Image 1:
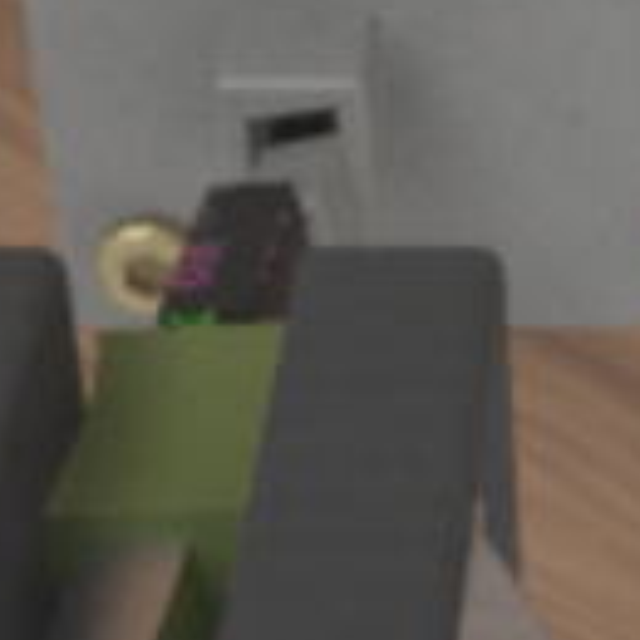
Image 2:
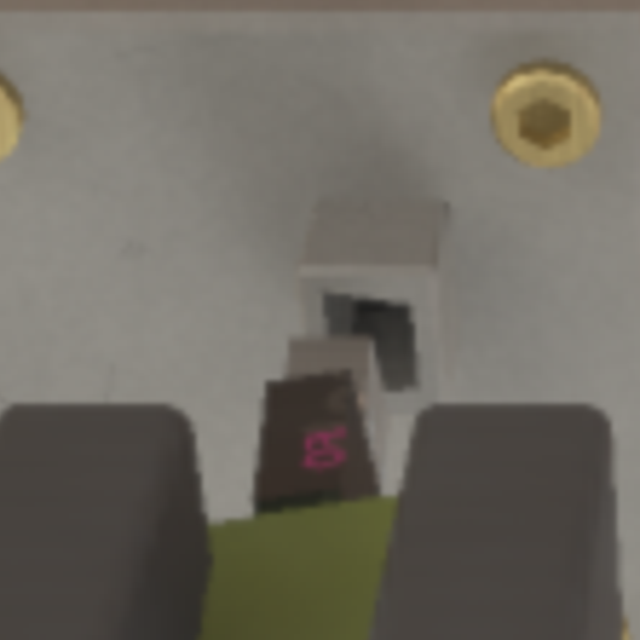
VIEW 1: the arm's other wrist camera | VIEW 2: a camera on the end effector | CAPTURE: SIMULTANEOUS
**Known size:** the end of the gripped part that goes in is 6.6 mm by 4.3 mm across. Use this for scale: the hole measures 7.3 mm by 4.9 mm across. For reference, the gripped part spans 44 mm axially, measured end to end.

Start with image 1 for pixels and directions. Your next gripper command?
Tilt the gripped part's rear end 5° right, pivoting on its tip. Roll it 7° clockwise, as seen from its rear end. Shift the gripped part 1.2 mm left and 0.7 mm away from the camera. Then slide it straight in.

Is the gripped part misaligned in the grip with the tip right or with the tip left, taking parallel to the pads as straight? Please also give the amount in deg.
Right, 5°
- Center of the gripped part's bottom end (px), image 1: [314, 185]
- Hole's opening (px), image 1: [295, 164]
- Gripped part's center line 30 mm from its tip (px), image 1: [177, 554]
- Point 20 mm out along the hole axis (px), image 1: [245, 389]
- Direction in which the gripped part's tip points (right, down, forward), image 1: [0.09, -0.56, 0.83]
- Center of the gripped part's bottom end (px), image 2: [341, 379]
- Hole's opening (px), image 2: [371, 346]
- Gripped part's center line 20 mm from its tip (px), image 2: [322, 597]
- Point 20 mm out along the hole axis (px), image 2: [319, 563]
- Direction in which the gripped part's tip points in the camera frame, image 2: [-0.09, -0.54, 0.84]
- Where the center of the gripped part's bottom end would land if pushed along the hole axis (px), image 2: [347, 352]
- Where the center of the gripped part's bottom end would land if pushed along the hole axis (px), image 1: [320, 157]
